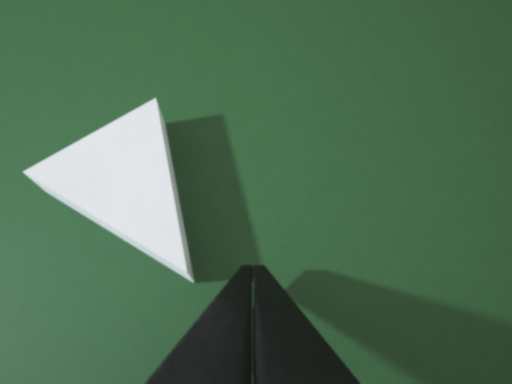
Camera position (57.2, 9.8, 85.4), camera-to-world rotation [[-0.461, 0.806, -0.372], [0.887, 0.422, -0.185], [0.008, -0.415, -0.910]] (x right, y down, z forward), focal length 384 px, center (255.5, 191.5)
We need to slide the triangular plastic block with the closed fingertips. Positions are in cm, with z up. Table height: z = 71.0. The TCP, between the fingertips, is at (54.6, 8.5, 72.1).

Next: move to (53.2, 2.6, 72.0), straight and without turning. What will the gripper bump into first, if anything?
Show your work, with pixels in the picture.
Path of the gripper's tip: (253, 276) to (137, 175)
Height above the table: 1.1 cm to 1.0 cm
After 2.1 cm, a finger hits the triangular plastic block at (185, 267).
Answer: The triangular plastic block
